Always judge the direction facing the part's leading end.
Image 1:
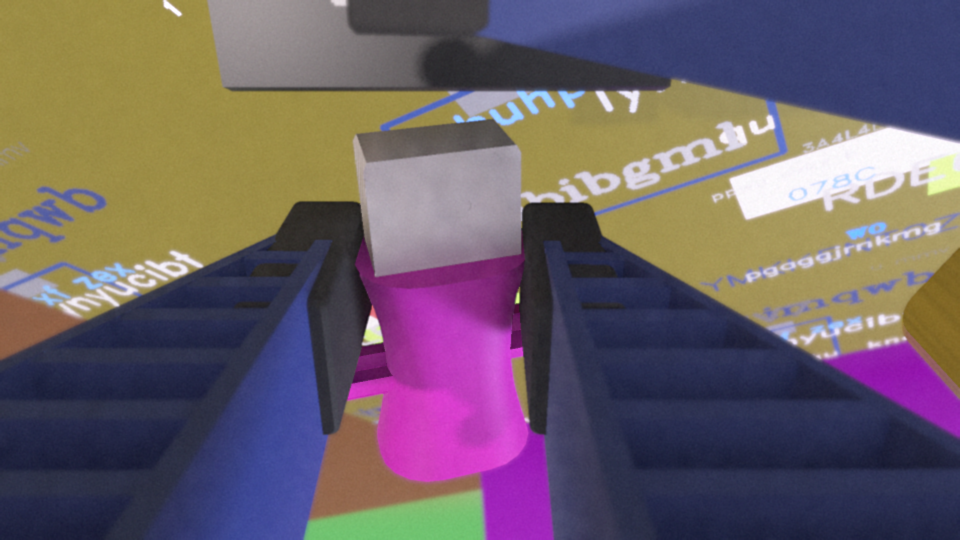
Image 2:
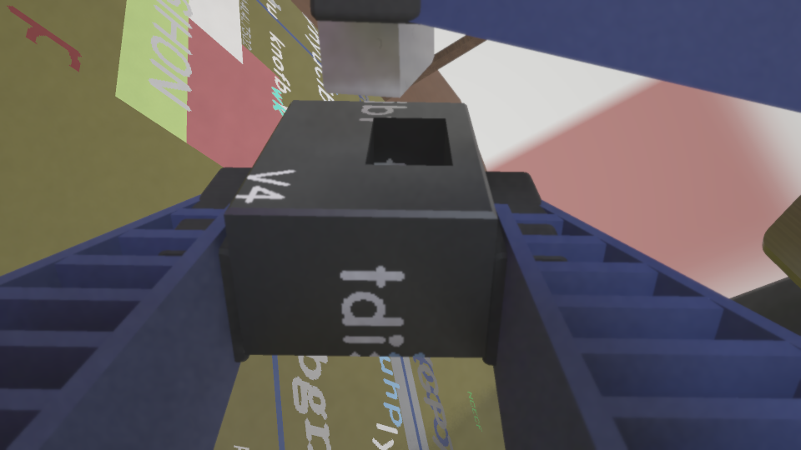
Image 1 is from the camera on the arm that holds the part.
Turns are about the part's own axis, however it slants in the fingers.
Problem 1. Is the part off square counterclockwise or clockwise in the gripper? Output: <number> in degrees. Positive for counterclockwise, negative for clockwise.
15

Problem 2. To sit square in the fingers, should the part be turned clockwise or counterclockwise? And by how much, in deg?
15 deg clockwise
